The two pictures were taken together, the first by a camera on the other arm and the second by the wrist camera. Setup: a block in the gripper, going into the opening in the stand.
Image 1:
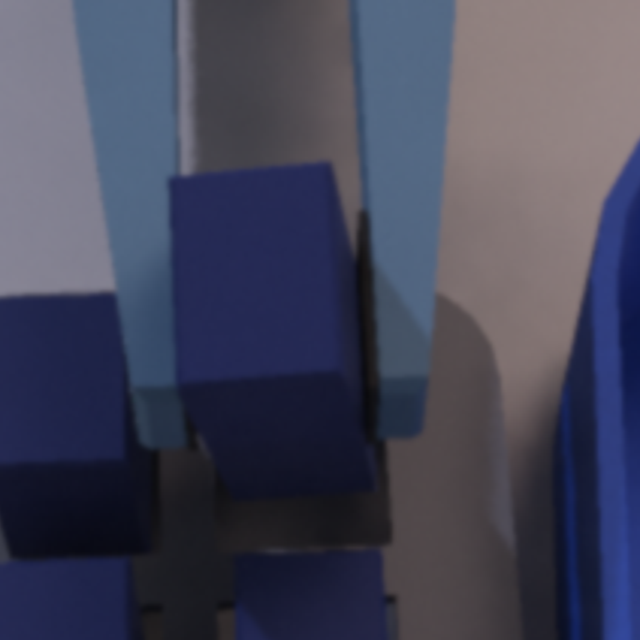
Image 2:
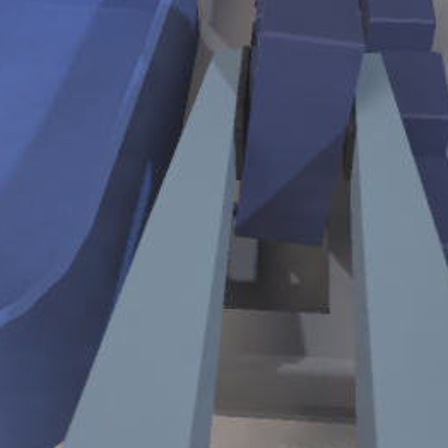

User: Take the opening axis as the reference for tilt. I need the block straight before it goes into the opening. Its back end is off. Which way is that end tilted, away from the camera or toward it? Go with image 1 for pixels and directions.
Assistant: Toward the camera.
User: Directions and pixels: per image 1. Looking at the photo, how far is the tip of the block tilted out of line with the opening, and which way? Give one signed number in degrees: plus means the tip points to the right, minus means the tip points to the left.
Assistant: 6.1°
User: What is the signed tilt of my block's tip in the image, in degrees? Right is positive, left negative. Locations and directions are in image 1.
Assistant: 6.1°
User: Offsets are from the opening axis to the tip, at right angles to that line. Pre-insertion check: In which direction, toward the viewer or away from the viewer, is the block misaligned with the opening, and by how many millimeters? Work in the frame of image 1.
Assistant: Toward the viewer, 1 mm
